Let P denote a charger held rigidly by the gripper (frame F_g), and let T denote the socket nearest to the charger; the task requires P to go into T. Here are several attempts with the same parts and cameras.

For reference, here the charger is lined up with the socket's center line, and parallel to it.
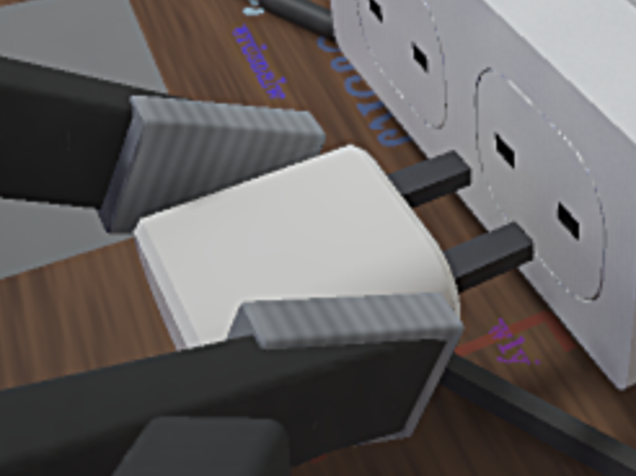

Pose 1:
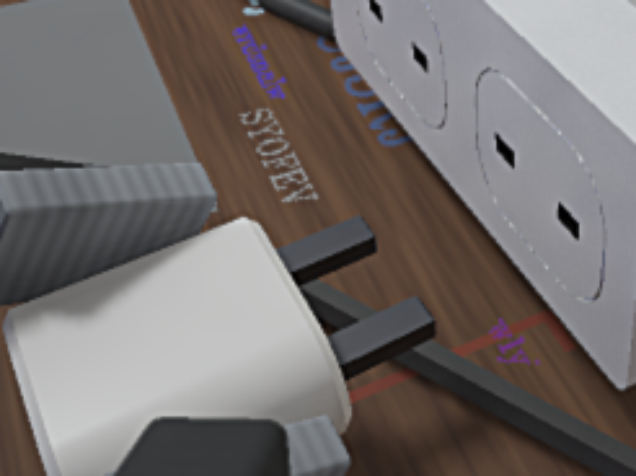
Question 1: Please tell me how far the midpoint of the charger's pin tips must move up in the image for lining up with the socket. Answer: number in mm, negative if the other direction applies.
5

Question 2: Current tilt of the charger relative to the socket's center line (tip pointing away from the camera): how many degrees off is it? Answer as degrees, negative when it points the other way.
-1

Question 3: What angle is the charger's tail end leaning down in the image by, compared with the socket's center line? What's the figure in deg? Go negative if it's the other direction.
1
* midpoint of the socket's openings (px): (535, 184)
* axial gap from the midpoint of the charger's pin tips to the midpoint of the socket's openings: 29 mm

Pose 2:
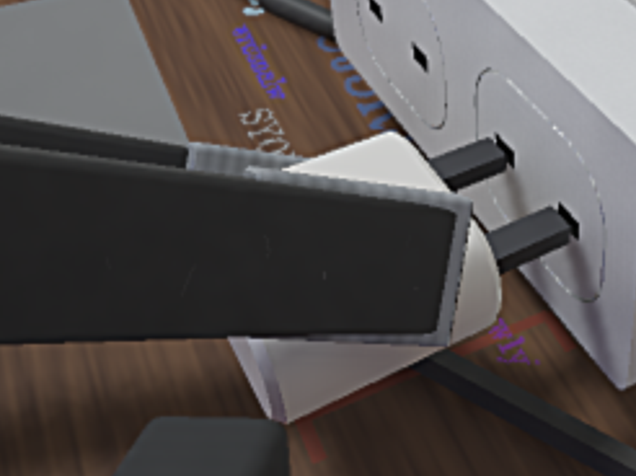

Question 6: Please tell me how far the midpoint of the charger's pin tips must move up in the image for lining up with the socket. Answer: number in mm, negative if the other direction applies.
0

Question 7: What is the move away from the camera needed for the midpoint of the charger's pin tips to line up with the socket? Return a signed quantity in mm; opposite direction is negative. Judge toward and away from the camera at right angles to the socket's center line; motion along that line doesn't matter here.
0

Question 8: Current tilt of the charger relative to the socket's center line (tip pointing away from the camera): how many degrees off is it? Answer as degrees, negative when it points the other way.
0

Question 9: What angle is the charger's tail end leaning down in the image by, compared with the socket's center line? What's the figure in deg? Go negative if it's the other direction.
0
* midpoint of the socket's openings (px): (535, 184)
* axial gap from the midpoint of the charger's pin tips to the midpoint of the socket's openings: 1 mm

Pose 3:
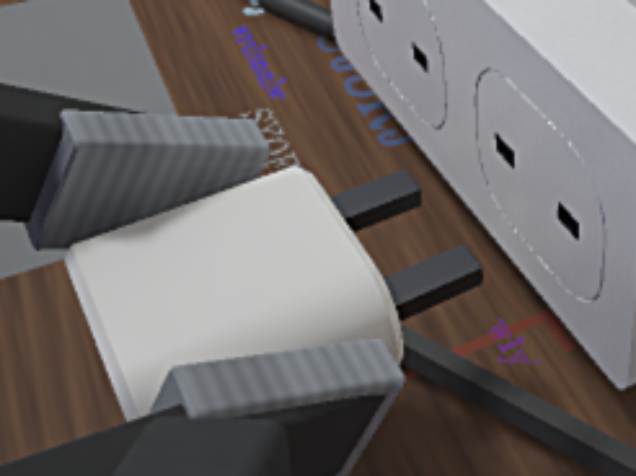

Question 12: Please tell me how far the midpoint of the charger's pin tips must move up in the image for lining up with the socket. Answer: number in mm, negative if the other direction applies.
0

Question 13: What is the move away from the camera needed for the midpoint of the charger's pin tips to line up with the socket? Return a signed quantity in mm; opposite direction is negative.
0

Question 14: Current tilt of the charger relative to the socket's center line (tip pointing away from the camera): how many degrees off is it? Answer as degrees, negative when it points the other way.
0

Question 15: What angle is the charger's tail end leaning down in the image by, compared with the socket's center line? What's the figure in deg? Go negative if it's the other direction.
0
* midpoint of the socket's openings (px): (535, 184)
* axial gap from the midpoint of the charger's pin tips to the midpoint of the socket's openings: 19 mm

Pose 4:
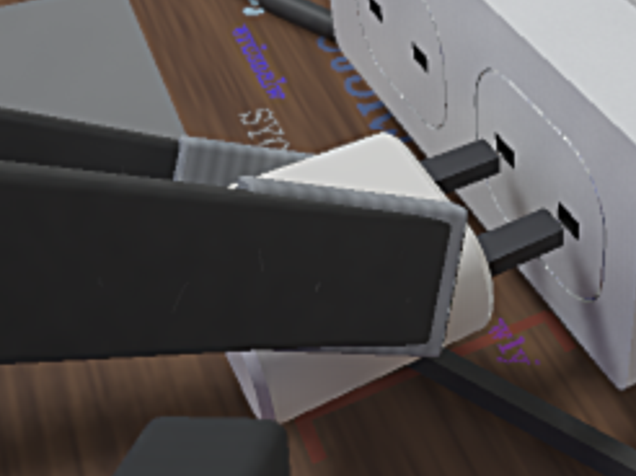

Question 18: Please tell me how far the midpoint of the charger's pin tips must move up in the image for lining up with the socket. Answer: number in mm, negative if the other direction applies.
0

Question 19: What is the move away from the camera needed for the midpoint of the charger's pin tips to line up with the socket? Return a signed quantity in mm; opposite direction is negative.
0

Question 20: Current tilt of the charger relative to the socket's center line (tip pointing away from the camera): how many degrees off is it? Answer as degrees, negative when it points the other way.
0

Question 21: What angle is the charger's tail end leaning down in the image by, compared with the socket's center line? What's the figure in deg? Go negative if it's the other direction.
0
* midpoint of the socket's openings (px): (535, 184)
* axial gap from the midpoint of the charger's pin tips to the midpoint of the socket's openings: 2 mm

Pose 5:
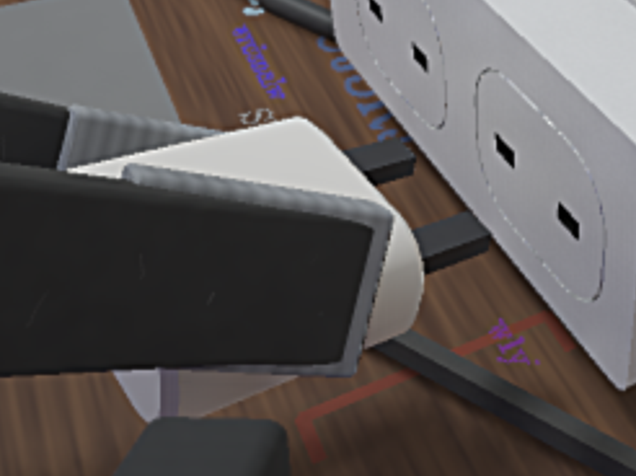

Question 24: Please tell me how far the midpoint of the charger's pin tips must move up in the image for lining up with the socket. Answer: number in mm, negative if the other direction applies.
-5

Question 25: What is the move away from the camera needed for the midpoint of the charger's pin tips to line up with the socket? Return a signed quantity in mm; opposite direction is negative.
5

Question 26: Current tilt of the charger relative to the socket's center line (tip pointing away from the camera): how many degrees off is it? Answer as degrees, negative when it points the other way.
14

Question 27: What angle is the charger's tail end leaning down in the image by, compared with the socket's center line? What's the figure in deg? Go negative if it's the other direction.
-3
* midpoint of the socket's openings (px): (535, 184)
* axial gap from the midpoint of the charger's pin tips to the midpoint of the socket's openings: 18 mm

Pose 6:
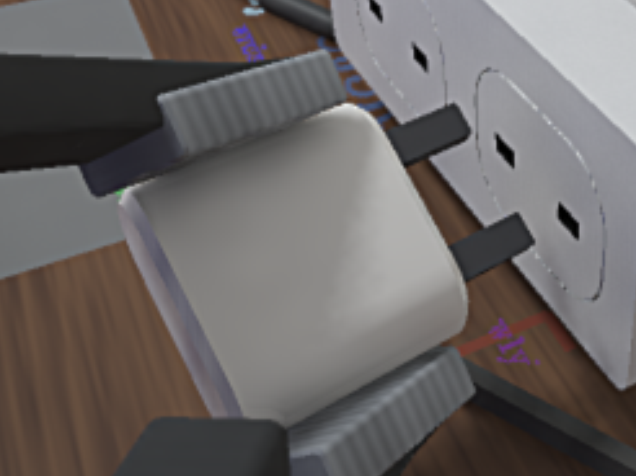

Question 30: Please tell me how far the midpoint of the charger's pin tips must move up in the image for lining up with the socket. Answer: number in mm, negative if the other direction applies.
-4

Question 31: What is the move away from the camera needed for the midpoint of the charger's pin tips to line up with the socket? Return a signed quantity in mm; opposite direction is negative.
5

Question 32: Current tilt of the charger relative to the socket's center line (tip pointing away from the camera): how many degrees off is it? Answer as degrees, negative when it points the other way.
3

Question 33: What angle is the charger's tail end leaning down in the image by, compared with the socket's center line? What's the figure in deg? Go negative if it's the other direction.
3
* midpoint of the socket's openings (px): (535, 184)
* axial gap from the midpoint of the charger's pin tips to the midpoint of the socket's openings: 9 mm

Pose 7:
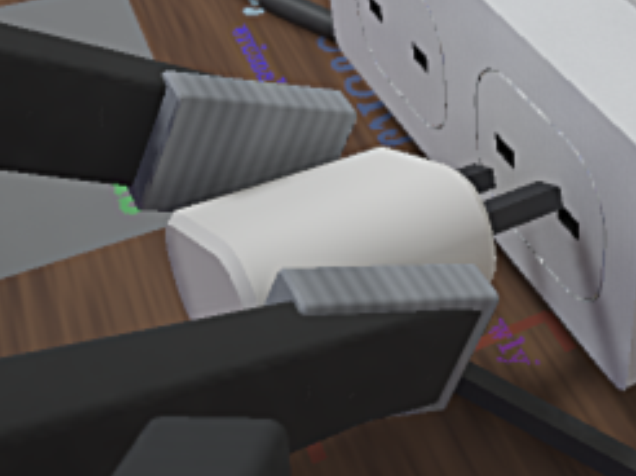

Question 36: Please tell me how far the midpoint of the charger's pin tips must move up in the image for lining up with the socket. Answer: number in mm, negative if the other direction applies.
-1

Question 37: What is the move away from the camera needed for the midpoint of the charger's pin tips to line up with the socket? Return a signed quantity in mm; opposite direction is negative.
1

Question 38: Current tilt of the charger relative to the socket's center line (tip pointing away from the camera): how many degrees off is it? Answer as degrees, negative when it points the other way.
6

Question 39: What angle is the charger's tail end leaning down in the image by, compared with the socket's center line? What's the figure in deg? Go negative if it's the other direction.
-2
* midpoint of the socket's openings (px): (535, 184)
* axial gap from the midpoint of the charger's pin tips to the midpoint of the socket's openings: 4 mm
